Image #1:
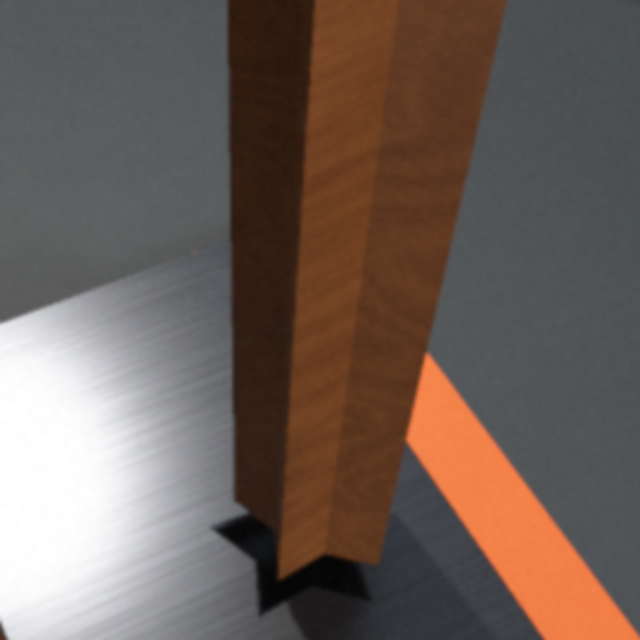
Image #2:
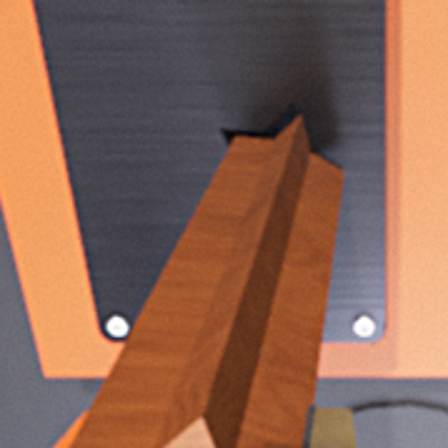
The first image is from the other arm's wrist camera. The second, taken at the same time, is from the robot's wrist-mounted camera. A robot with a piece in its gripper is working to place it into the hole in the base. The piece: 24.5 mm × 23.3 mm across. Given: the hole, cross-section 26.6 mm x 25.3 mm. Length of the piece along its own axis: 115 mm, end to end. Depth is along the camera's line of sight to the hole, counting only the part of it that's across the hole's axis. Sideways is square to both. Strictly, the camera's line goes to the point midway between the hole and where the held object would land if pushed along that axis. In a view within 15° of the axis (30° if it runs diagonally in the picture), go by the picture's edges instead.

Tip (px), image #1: [315, 512]
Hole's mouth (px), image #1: [301, 539]
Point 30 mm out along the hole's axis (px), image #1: [311, 436]
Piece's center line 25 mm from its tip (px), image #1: [325, 423]
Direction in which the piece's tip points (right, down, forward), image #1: [0.00, 0.54, 0.84]
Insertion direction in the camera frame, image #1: [0.00, 0.54, 0.84]
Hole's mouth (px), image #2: [276, 168]
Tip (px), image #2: [285, 171]
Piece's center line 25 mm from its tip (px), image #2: [273, 211]
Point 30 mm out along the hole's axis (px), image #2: [260, 215]
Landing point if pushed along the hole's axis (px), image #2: [288, 164]
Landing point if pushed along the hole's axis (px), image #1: [313, 528]

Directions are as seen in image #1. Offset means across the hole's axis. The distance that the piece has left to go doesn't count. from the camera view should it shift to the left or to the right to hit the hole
to the left

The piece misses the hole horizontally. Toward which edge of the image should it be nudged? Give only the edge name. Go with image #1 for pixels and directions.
left

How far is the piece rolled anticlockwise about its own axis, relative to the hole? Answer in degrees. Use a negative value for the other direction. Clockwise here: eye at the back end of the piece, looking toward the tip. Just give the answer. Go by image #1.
0

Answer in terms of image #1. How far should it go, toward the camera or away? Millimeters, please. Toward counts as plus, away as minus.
+2.3 mm

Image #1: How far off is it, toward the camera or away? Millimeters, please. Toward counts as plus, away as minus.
-2.3 mm

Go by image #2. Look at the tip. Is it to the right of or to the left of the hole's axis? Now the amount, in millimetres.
2.2 mm right

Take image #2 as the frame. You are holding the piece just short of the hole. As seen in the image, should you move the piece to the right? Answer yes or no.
No
